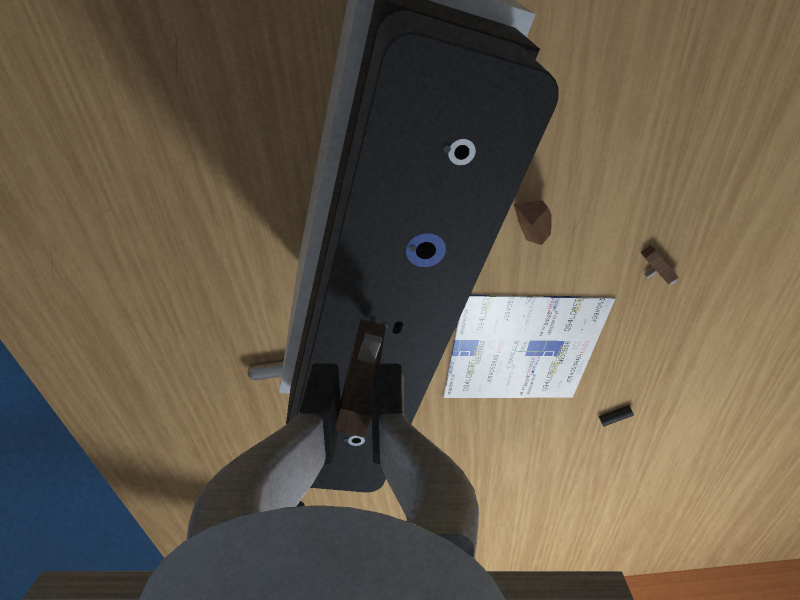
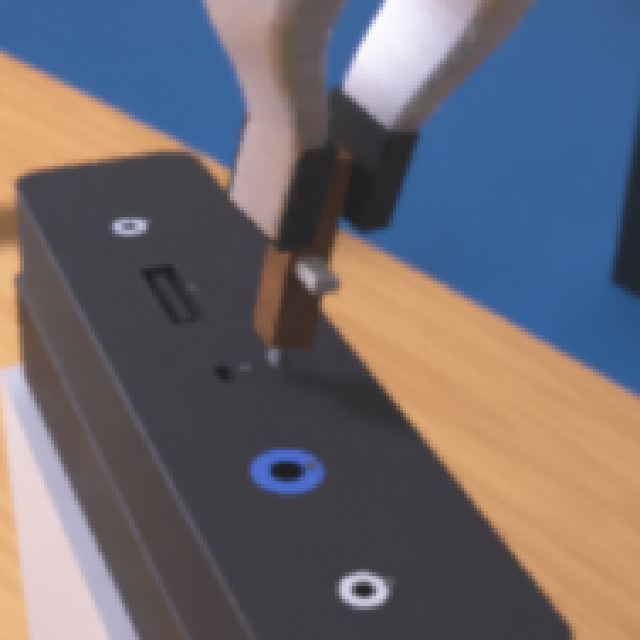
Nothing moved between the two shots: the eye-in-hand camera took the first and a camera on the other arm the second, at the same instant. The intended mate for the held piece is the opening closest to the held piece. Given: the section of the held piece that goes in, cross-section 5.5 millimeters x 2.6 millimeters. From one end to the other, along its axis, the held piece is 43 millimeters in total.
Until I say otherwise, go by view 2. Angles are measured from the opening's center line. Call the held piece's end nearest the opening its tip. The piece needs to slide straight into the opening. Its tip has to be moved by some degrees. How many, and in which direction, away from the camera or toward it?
3 degrees, away from the camera.
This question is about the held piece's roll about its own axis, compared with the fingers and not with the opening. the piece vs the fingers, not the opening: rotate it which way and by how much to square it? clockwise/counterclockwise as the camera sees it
counterclockwise, 16°
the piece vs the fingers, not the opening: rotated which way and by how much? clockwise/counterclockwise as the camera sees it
clockwise, 16°
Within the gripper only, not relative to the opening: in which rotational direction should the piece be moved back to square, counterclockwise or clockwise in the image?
Counterclockwise
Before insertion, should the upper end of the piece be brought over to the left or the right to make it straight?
left
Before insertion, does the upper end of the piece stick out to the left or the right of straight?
right
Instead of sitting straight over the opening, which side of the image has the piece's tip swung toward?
Left
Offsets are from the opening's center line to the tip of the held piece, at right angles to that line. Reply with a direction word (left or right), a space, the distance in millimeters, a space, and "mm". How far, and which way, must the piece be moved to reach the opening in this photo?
left 10 mm
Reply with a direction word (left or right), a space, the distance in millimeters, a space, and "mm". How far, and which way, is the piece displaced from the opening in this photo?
right 10 mm
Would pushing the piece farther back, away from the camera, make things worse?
Yes
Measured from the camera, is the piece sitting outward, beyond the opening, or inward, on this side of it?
Outward
